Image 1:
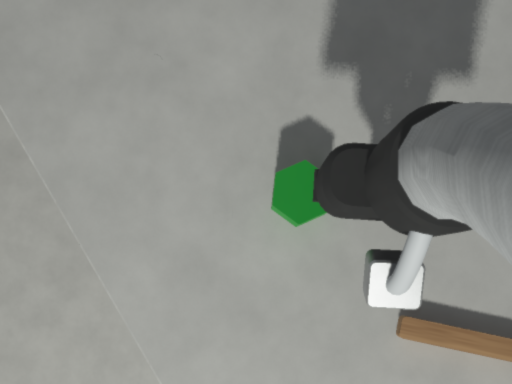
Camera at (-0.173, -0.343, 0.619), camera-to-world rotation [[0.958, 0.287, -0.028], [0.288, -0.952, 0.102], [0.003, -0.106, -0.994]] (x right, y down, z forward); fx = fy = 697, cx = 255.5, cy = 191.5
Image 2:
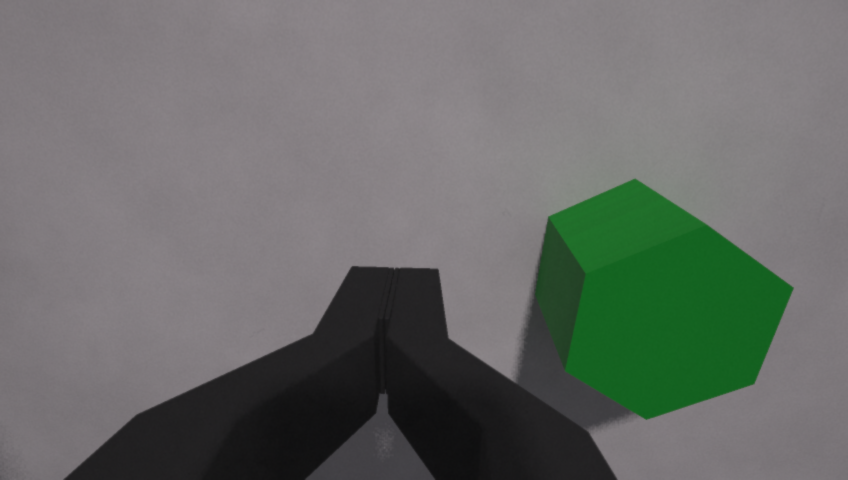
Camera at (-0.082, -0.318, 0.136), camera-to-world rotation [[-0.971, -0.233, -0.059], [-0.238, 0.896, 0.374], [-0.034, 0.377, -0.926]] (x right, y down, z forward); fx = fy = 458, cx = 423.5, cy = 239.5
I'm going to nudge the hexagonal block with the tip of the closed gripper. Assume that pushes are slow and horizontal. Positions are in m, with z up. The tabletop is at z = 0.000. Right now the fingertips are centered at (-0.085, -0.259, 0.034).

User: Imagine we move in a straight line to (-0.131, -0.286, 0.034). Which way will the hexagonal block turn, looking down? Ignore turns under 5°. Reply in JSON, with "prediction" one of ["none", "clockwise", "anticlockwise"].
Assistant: {"prediction": "clockwise"}
